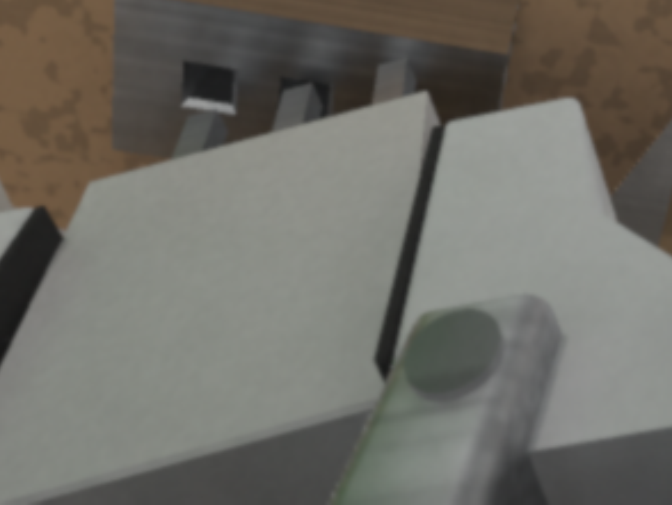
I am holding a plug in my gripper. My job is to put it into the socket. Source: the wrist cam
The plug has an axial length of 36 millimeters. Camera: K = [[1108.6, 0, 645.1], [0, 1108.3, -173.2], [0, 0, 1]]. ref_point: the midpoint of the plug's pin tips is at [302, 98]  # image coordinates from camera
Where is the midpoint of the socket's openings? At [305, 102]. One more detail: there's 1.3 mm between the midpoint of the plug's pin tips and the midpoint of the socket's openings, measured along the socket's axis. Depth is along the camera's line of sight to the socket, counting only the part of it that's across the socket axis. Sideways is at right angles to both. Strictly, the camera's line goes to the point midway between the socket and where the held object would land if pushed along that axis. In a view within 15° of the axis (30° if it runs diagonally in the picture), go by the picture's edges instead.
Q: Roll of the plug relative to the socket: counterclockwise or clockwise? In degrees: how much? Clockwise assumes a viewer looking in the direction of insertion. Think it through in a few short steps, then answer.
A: Across its leading end, its midline runs from [193, 127] to [411, 69]
Matched to the socket, that would run from [185, 89] to [416, 107]
So it's rolled about 24° counterclockwise
=> Counterclockwise, 24 degrees
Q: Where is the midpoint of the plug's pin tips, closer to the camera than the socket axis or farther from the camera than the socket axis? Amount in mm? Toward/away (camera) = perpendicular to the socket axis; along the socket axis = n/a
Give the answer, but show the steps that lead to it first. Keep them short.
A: Leading end at [302, 98], socket at [305, 102]
Gap along the axis ≈ 1.3 mm
Pushed straight in, it lands at [307, 88]
Its miss has a component of 13.6 px closer to the camera
Scale that way ≈ 9.89 px/mm
Offset = 13.6 / 9.89 = 1.4 mm
=> Closer, 1.4 mm
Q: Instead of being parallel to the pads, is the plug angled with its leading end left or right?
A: Left
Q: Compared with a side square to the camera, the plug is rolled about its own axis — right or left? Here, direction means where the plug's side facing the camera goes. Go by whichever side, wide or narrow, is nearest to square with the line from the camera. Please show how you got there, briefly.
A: Across its leading end, its midline runs from [193, 127] to [411, 69]
Square to the camera, that would run from [186, 77] to [413, 118]
So it's rolled about 31° left
=> Left
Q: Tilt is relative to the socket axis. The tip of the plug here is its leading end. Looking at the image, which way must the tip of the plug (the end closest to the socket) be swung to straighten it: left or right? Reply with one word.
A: right
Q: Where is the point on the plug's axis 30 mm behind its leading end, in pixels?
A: [222, 417]
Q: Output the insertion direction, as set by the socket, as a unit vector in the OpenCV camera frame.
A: [0.00, -0.37, 0.93]
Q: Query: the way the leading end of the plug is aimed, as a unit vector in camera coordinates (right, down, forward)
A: [-0.13, -0.39, 0.91]
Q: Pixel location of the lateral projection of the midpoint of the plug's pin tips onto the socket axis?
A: [301, 112]
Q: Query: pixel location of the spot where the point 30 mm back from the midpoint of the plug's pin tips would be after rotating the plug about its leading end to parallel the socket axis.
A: [150, 410]
